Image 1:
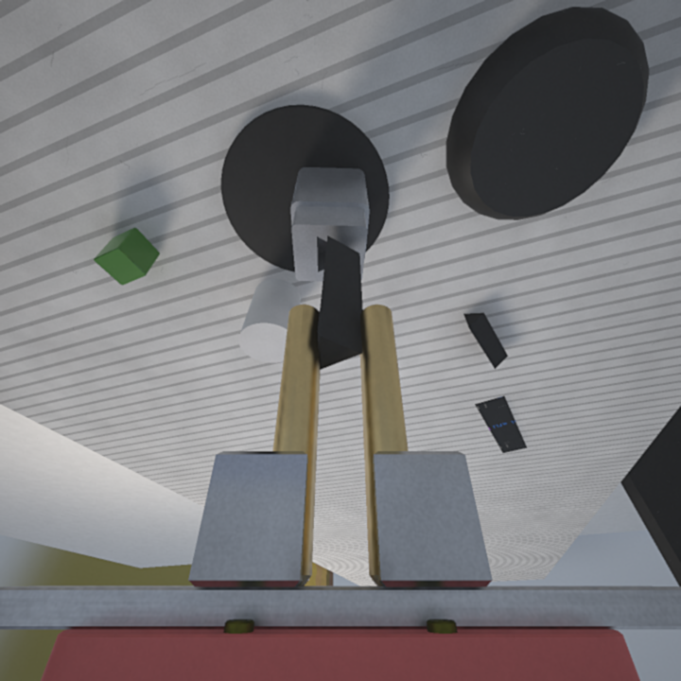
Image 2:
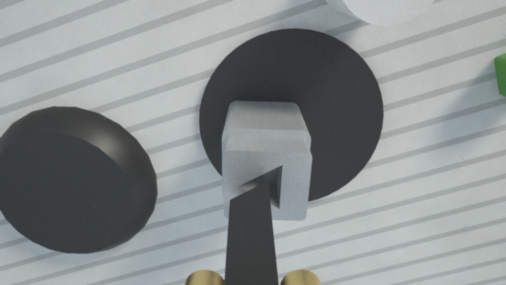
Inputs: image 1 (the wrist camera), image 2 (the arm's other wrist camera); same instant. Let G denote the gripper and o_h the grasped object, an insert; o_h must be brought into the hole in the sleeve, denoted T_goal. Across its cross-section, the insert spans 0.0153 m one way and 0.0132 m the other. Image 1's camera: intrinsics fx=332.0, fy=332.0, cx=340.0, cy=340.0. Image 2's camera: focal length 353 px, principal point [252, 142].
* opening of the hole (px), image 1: [329, 255]
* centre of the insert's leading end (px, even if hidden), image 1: [338, 252]
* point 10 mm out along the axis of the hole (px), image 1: [328, 269]
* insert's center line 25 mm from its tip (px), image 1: [337, 285]
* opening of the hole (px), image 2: [266, 187]
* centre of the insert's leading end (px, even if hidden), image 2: [255, 198]
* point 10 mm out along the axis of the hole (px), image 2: [267, 202]
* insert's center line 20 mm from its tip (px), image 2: [256, 237]
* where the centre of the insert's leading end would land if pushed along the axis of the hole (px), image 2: [255, 194]
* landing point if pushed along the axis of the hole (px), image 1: [338, 249]
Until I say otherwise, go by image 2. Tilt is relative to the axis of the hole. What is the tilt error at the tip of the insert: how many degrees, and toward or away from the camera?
4° toward the camera
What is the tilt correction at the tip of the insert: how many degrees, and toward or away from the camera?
4° away from the camera
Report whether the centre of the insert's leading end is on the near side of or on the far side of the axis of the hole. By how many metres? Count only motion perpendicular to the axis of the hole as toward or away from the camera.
0.003 m to the far side
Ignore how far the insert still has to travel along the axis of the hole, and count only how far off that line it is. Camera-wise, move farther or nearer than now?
Nearer
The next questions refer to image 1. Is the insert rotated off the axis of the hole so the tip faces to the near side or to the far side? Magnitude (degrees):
4° to the far side
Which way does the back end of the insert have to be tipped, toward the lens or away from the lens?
Away from the lens
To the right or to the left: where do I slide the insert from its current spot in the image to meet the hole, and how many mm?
To the left, 4 mm
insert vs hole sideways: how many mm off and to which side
4 mm, right
